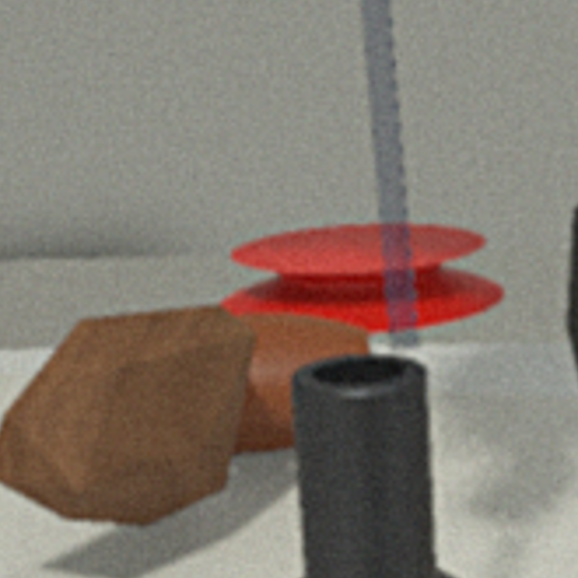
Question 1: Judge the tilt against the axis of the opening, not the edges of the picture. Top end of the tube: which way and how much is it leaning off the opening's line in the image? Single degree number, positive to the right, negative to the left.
-2°

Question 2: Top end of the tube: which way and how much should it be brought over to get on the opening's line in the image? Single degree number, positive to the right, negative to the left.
2°

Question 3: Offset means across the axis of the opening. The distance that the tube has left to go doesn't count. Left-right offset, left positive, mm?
-6.8 mm

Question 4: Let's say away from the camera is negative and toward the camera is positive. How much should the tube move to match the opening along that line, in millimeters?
+5.2 mm

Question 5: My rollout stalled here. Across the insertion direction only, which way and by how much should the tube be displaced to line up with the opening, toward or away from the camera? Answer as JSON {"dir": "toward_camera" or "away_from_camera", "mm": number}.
{"dir": "toward_camera", "mm": 5.2}
